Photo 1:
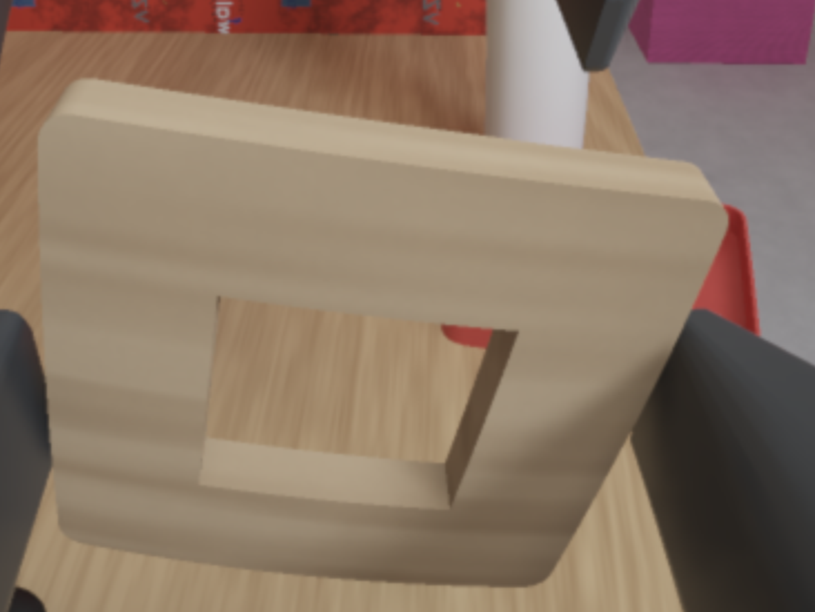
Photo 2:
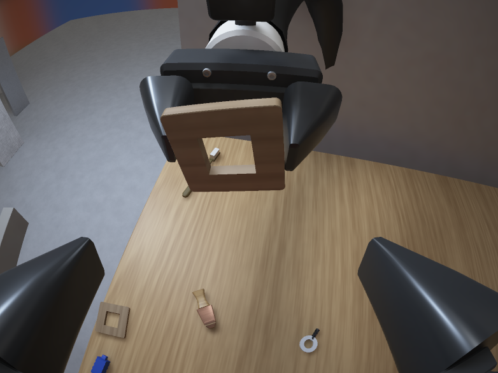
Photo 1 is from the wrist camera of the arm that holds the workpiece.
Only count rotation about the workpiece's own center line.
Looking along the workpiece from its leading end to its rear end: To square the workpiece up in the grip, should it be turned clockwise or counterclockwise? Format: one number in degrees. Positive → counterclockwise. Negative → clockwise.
-9

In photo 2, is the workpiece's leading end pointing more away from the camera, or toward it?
toward

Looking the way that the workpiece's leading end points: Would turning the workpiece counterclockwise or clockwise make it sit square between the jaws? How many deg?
9° counterclockwise
